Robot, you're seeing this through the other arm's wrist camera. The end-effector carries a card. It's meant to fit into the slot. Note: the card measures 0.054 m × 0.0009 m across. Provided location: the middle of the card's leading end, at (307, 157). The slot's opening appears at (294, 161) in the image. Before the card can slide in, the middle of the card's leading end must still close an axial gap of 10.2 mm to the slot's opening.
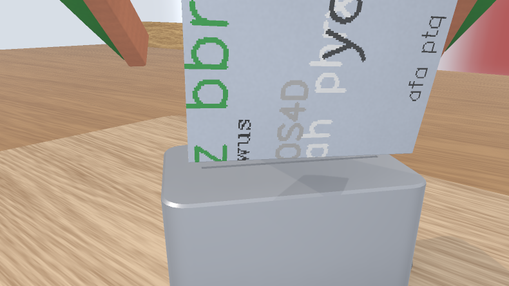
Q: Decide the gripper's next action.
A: Swing the card's top 4° left and 9° farther from the camera, pivoting on its bottom. Shift the card 3 mm left and 24 mm farther from the camera. Then slide it straight in.
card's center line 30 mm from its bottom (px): (326, 20)
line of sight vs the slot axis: 70°
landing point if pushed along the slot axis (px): (305, 196)
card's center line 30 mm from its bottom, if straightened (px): (314, 17)
